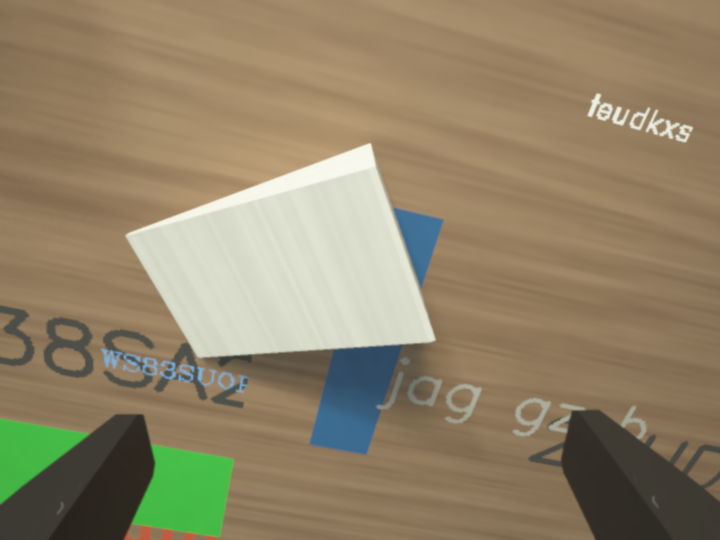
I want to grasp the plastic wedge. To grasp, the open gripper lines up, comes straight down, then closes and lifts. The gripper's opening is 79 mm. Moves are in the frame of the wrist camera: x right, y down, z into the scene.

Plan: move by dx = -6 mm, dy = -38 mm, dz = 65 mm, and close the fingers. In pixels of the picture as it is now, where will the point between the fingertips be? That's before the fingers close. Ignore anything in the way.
(342, 252)

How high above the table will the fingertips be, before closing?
24 mm

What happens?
It slips out of the fingers as they lift.

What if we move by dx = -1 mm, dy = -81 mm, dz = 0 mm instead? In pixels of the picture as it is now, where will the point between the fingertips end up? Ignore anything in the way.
(350, 11)

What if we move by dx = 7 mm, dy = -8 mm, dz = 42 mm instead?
(382, 353)

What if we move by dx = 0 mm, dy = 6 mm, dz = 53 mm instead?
(359, 393)

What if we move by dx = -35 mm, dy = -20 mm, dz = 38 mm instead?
(232, 314)

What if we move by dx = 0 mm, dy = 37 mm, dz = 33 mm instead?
(358, 533)

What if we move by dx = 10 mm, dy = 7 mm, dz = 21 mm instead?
(402, 435)

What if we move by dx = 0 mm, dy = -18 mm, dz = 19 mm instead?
(358, 328)
